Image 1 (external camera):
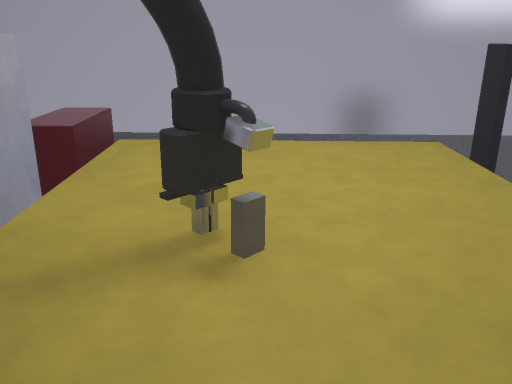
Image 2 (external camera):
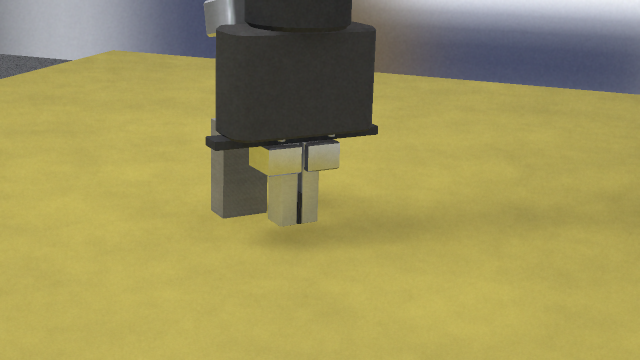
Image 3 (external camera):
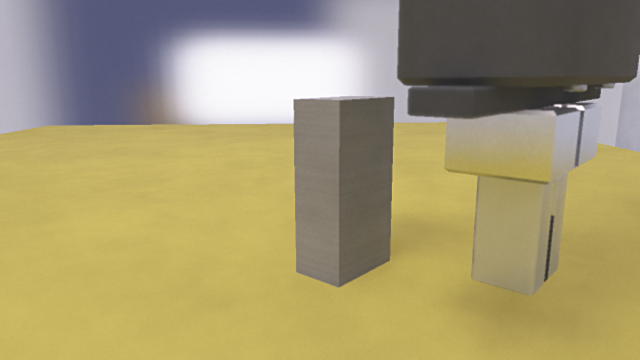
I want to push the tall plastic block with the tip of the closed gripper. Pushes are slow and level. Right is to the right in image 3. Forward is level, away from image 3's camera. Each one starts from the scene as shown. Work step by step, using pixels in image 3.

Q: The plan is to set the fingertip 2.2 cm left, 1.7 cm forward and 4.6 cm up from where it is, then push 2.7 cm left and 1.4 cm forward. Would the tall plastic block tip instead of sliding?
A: Center of mass: (344, 185)
Path: (438, 118) to (353, 116)
The push is 5.7 cm up, and the edge of the base is 1.2 cm past the center of mass.
Tipping takes table friction over about 0.2, and most tables have more.
Answer: Yes

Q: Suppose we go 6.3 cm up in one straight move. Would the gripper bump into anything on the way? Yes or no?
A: Path of the gripper's tip: (515, 273) to (533, 63)
Height above the table: 1.1 cm to 7.4 cm
Nothing is in the way.
Answer: No
